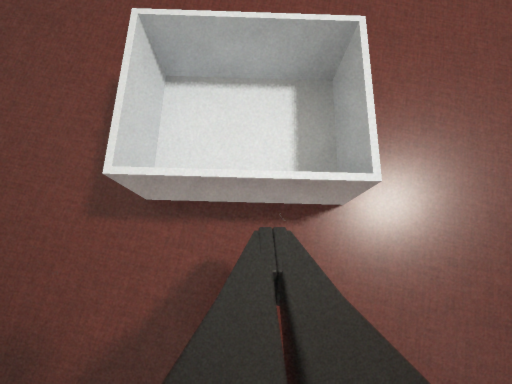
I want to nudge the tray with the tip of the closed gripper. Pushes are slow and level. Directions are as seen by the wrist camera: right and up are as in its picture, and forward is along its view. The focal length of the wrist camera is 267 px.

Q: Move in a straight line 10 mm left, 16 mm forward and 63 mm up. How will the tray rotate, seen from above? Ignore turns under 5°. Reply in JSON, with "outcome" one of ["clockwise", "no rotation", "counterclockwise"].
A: {"outcome": "no rotation"}

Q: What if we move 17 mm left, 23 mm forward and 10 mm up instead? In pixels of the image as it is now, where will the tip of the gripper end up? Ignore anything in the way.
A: [240, 217]
